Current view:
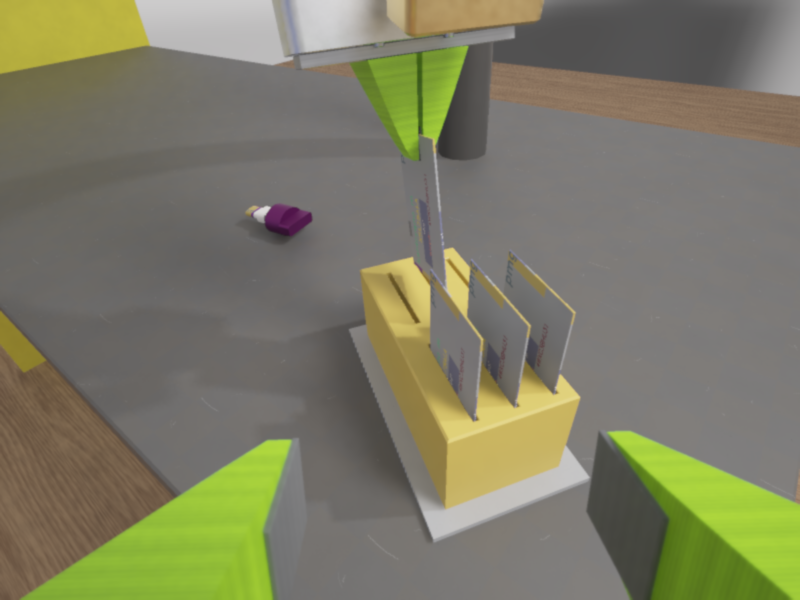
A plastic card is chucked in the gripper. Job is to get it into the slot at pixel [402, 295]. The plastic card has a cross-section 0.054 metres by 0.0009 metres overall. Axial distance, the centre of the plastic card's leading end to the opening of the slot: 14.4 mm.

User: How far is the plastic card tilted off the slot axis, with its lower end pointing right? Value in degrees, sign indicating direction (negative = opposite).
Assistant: 5

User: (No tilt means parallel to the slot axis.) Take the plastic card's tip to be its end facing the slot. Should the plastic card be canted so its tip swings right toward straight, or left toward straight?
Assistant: Left
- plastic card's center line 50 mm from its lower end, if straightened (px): (429, 205)

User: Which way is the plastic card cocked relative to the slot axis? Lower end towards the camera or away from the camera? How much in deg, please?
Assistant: towards, 10°
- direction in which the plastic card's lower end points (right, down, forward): [0.13, 0.87, 0.47]

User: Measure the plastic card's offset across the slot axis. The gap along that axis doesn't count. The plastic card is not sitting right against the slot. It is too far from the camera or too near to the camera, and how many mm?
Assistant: Too near to the camera, by 3 mm.

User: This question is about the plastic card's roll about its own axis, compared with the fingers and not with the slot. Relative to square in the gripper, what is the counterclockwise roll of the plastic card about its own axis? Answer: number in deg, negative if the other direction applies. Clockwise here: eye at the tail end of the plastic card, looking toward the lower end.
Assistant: 0
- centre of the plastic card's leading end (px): (429, 279)
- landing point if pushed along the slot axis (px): (429, 297)
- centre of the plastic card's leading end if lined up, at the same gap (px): (401, 277)
